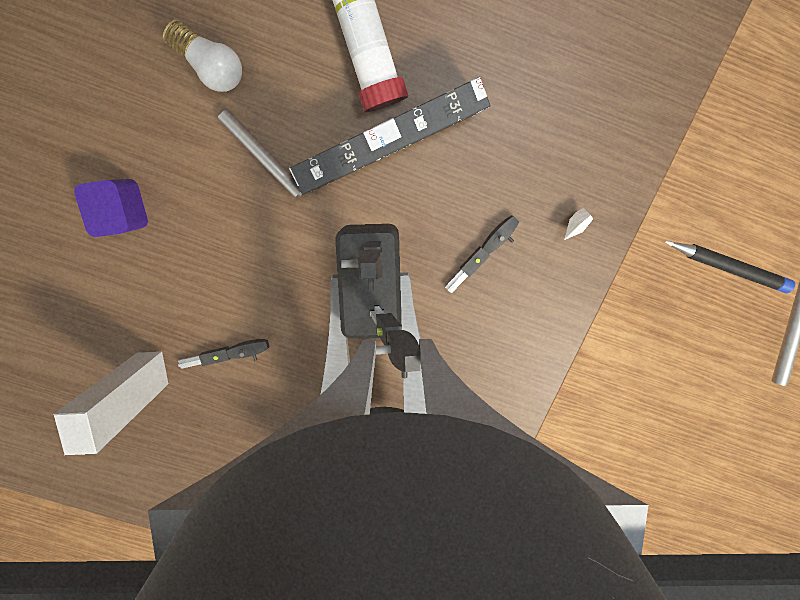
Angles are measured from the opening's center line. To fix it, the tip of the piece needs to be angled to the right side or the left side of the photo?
It needs to be angled to the right side.

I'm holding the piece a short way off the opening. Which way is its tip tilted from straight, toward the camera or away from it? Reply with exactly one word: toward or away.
away
